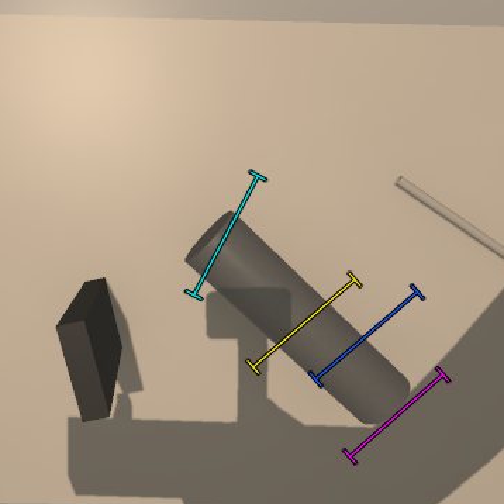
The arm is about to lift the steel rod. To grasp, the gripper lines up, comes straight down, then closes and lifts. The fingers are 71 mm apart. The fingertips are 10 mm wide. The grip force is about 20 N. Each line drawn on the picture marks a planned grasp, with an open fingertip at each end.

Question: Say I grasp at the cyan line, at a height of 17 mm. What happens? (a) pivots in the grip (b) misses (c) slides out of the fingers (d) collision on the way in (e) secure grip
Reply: a
